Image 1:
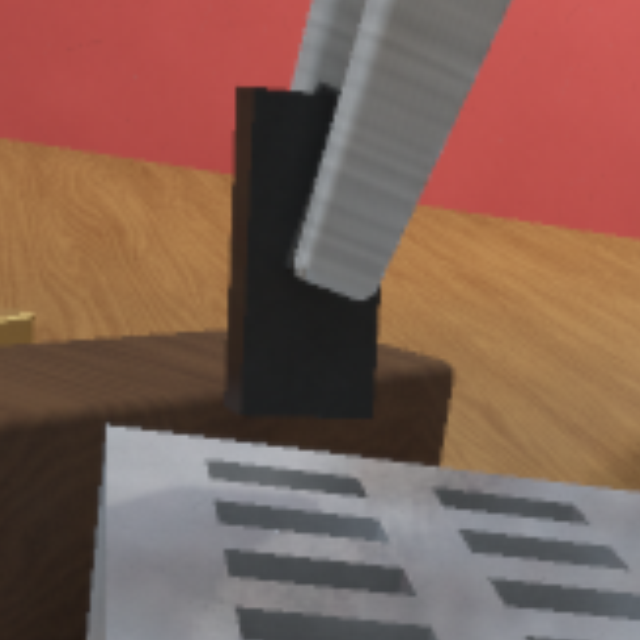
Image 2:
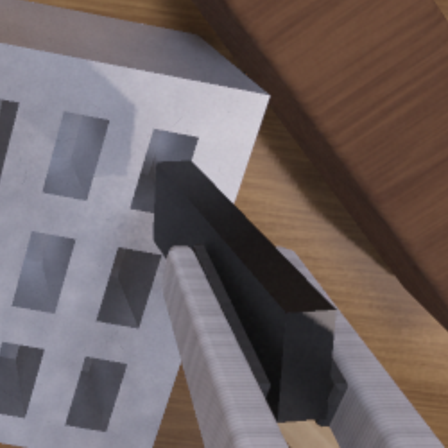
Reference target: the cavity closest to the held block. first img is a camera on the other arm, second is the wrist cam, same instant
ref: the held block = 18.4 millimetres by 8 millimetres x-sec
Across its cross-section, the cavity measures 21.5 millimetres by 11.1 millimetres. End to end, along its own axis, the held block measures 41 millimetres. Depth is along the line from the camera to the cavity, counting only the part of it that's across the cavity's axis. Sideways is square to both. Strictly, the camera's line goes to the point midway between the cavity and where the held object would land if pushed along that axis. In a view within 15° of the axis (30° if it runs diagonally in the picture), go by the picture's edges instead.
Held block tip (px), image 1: (298, 412)
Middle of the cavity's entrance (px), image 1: (286, 478)
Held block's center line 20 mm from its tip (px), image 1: (306, 259)
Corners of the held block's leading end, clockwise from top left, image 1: (224, 406), (353, 409), (372, 419), (240, 415)
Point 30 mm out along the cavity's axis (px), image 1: (314, 256)
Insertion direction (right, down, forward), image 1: [-0.17, 0.92, 0.35]
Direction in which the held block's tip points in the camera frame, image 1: [-0.09, 0.95, 0.31]
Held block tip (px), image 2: (171, 200)
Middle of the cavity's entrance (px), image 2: (163, 173)
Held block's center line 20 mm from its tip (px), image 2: (225, 266)
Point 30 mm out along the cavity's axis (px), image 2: (229, 274)
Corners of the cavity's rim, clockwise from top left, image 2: (153, 128), (199, 137), (173, 217), (129, 208)
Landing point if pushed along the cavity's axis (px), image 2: (154, 172)
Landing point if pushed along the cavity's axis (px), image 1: (289, 482)
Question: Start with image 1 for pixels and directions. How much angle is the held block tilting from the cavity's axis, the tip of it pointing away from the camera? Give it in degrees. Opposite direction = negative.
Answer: -3
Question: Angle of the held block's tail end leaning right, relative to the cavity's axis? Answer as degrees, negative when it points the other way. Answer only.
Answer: -5
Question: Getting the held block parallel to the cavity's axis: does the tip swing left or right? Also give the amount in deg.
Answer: Left, 5°
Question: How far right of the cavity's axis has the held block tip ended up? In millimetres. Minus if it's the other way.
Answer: 0.5
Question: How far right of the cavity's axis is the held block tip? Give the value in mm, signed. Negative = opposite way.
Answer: 0.5
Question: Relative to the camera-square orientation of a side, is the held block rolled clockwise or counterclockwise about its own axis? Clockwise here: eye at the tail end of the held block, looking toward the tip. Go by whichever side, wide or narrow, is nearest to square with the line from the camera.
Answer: Counterclockwise
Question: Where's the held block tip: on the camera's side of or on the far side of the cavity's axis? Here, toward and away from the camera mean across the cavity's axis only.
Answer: Camera's side
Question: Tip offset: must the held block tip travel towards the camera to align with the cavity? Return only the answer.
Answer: No
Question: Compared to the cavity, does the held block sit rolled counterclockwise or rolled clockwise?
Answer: Counterclockwise
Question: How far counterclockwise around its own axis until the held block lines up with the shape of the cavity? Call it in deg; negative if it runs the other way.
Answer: -12
